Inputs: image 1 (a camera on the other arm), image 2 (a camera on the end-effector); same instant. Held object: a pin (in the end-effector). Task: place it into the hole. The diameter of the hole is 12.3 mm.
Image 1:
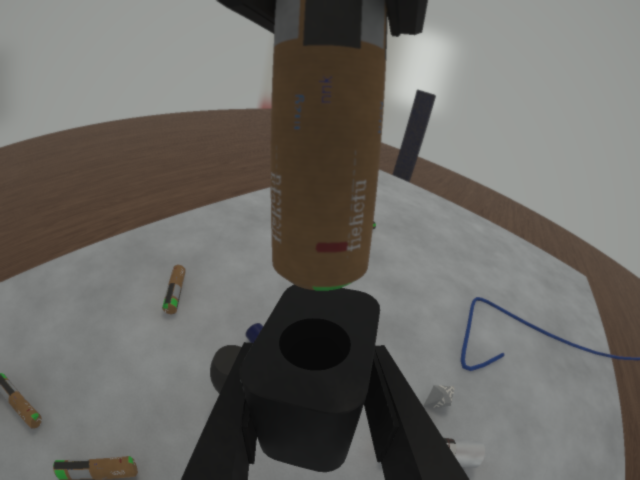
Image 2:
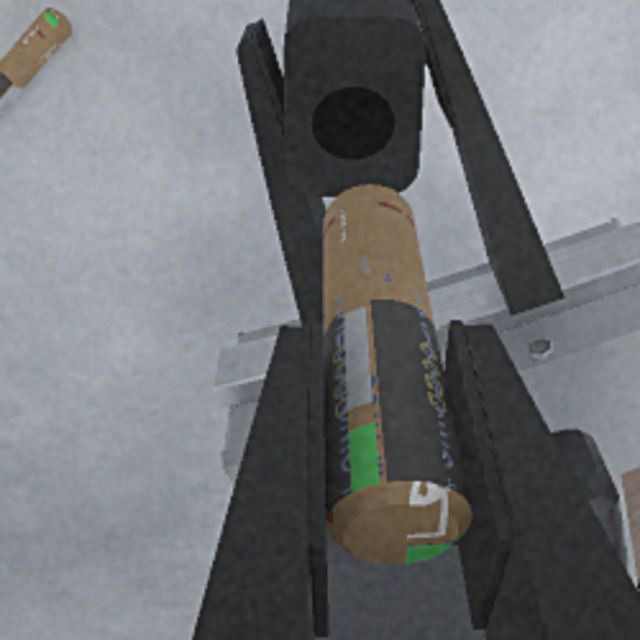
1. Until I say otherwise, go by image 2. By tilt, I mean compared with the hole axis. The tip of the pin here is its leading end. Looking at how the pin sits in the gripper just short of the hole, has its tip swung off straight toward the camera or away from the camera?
Its tip has swung 4° away from the camera.
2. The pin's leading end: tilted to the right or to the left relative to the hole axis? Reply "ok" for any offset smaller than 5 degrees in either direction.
ok
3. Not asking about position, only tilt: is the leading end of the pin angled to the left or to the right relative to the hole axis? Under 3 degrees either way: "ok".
ok
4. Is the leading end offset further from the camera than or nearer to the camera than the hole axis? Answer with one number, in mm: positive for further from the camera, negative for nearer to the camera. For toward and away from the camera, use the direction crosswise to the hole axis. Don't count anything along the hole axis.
+4.3
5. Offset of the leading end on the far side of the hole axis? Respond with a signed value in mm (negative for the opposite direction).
+4.3
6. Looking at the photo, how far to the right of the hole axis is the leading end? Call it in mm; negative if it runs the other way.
+0.8
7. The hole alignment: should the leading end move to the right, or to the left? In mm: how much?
0.8 mm left
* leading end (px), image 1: (319, 270)
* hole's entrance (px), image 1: (315, 342)
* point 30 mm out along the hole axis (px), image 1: (322, 163)
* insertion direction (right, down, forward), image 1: [-0.04, 0.89, 0.46]
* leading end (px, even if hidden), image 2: (368, 218)
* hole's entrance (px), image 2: (353, 124)
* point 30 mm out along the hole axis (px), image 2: (365, 251)
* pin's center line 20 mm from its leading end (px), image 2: (377, 316)
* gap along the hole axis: 17.9 mm
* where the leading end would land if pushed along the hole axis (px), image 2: (361, 148)
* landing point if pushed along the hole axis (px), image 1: (315, 362)
